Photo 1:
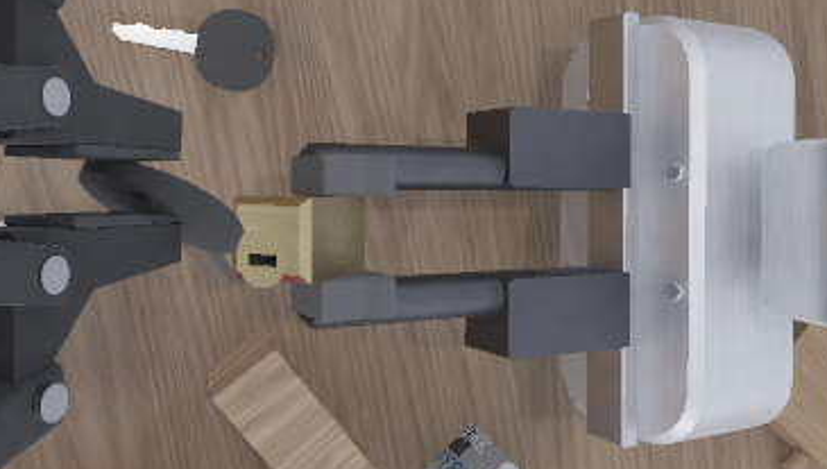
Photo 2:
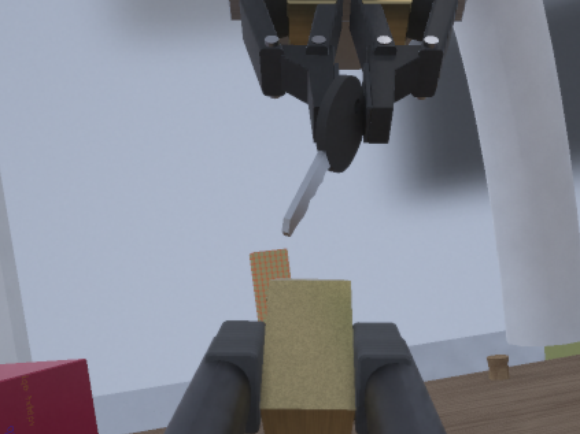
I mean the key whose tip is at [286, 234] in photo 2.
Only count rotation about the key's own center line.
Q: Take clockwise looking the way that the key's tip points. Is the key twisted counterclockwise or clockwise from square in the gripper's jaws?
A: clockwise
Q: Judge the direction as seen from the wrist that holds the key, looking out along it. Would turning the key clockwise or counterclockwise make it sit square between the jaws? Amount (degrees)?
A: counterclockwise, 17°
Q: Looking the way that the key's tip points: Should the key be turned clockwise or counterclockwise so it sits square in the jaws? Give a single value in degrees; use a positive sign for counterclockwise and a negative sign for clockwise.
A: +17
